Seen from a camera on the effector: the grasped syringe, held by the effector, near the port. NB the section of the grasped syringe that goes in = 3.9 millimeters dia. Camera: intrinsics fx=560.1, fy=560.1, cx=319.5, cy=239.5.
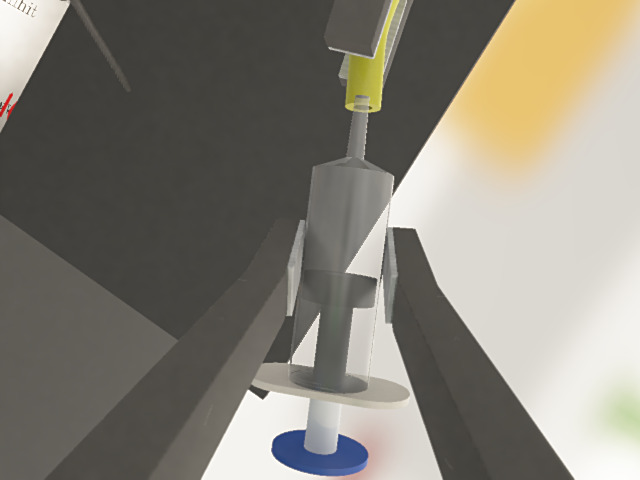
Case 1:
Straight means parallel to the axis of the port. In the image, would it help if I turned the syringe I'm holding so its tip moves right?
No

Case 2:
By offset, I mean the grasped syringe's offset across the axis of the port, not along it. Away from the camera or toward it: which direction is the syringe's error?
Toward the camera.

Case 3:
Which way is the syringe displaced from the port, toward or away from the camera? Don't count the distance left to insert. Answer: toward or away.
toward

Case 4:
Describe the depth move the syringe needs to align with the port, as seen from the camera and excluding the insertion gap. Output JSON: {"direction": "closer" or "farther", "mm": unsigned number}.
{"direction": "farther", "mm": 10}

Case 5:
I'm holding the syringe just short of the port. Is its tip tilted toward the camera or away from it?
Toward the camera.
